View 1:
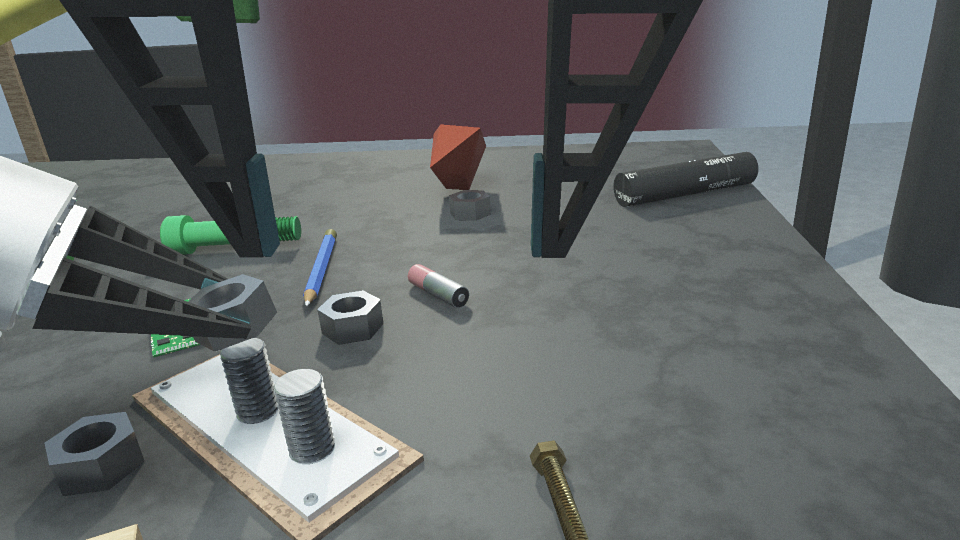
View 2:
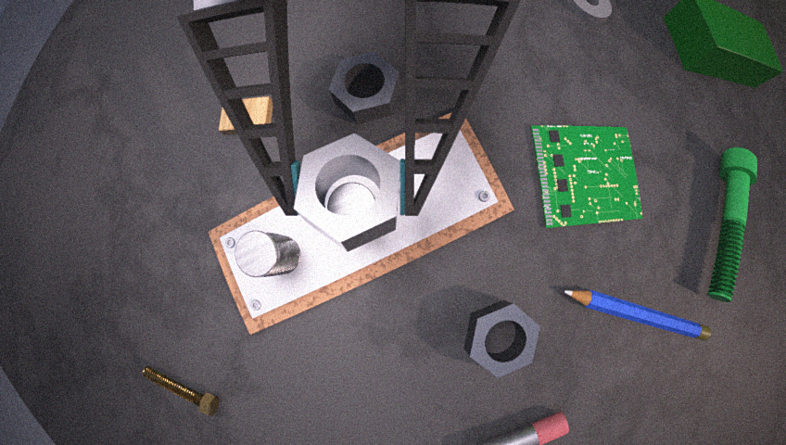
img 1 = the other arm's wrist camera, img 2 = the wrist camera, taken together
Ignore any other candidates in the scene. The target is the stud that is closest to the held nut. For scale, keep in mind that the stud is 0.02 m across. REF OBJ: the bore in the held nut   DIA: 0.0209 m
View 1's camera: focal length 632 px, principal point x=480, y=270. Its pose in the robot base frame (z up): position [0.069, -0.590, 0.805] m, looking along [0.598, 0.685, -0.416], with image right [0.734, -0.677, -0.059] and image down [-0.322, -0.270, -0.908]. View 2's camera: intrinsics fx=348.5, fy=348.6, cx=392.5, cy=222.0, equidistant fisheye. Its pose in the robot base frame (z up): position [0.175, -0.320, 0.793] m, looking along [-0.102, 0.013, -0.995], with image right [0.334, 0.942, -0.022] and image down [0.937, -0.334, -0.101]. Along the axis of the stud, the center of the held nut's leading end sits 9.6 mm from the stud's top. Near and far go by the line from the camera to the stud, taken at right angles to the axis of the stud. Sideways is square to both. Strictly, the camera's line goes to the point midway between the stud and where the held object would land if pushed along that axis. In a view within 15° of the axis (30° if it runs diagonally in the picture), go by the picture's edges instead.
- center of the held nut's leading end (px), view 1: x=237, y=327
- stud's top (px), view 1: x=242, y=347
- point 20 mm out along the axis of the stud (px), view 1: x=232, y=308
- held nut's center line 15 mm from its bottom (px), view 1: x=223, y=299
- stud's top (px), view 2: x=351, y=206
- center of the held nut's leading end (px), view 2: x=353, y=201
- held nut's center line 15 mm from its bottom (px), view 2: x=348, y=186
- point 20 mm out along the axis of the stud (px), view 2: x=342, y=197
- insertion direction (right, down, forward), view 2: [0.02, 0.10, 0.99]
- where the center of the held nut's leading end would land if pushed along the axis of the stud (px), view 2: x=356, y=205
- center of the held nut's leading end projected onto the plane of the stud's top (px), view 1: x=241, y=345
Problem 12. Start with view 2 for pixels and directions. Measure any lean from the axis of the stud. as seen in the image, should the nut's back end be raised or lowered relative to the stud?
it should be lowered.
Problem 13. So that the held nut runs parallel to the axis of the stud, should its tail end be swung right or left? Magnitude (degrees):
left, 1°
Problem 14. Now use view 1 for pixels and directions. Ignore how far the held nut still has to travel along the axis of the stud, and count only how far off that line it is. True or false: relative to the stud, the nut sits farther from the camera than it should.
True
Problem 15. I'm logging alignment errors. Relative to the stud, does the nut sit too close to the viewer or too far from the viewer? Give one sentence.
It sits too far from the viewer.
